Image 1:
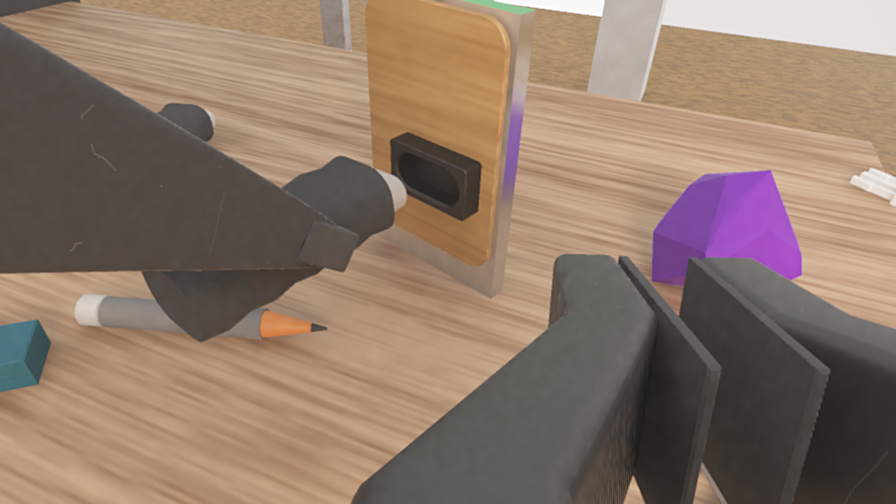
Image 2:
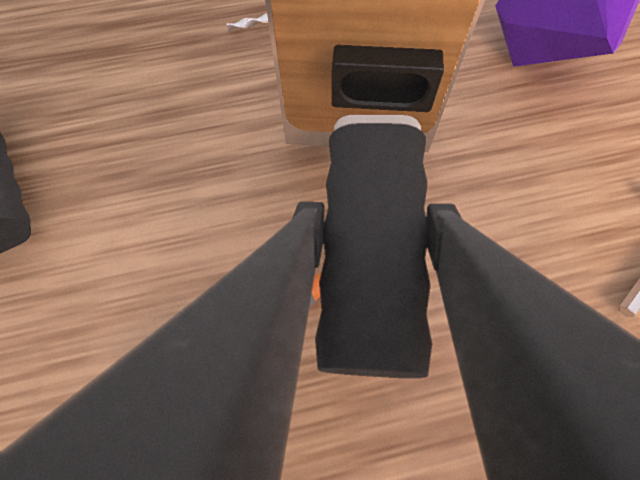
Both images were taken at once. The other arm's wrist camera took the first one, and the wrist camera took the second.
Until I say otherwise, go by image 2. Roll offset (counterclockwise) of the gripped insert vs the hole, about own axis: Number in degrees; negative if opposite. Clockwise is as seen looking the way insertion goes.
3.4
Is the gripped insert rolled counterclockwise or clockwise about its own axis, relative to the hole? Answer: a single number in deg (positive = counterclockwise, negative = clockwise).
3.4
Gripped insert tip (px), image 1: [378, 183]
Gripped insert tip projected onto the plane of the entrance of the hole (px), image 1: [420, 162]
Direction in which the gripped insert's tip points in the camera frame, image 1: [0.64, -0.48, 0.61]
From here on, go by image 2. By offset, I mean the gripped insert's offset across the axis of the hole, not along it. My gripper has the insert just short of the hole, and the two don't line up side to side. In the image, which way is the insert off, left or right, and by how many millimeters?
Left, 2 mm
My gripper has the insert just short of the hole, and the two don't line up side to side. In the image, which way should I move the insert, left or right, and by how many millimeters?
Right, 2 mm
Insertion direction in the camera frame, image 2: [0.08, -0.91, 0.40]
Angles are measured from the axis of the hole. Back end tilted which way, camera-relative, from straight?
Away from the camera.
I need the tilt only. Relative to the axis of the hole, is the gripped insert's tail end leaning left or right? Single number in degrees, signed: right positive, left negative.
0.6
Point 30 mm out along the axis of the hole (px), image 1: [371, 208]
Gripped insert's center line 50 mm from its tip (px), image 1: [267, 245]
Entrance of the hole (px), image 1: [425, 179]
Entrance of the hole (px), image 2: [384, 89]
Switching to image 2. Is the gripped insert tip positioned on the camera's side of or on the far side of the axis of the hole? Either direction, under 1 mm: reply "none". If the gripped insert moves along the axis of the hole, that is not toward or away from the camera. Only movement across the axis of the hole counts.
Camera's side
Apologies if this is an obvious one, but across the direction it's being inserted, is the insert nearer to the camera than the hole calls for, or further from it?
nearer
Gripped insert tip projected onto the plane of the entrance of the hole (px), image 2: [378, 76]
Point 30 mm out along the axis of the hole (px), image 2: [382, 153]
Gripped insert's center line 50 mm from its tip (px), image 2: [374, 260]
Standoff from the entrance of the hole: 23 mm
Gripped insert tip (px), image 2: [376, 126]
